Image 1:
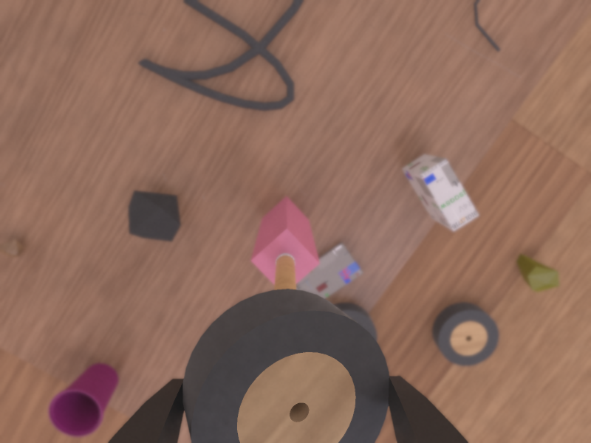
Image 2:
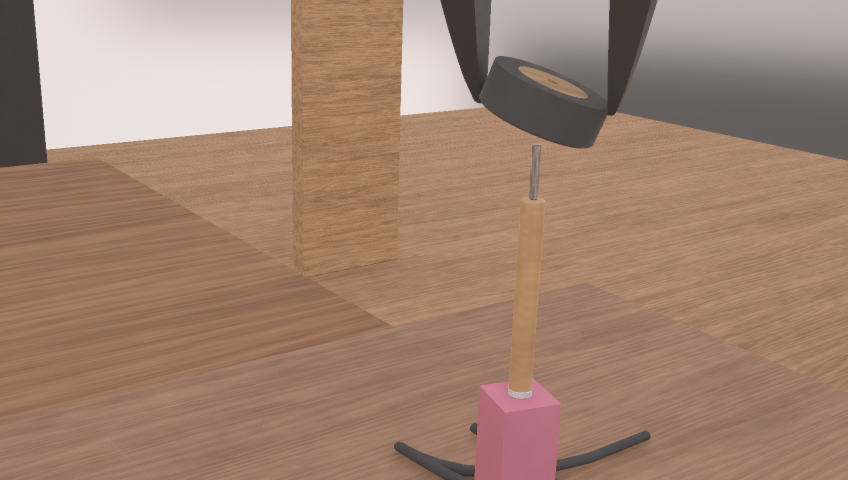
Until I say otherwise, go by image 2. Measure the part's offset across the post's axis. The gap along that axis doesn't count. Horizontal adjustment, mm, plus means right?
1.0 mm
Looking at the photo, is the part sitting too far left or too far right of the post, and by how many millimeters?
Too far left, 1.0 mm
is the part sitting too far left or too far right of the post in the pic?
too far left
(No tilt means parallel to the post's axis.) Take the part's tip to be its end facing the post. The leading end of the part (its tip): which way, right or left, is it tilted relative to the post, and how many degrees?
Left, 20°
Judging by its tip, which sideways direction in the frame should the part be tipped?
Right
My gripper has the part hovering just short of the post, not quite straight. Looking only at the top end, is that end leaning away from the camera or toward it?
Toward the camera.
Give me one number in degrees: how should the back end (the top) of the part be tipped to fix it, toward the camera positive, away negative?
-3°
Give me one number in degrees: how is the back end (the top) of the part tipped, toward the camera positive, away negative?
+3°
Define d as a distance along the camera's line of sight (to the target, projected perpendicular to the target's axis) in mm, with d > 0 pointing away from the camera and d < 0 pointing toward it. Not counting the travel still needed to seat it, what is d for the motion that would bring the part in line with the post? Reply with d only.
-5.0
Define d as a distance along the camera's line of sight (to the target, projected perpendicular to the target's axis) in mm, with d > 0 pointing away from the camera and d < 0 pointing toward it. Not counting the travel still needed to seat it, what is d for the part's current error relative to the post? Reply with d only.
5.0
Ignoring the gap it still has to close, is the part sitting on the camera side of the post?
No
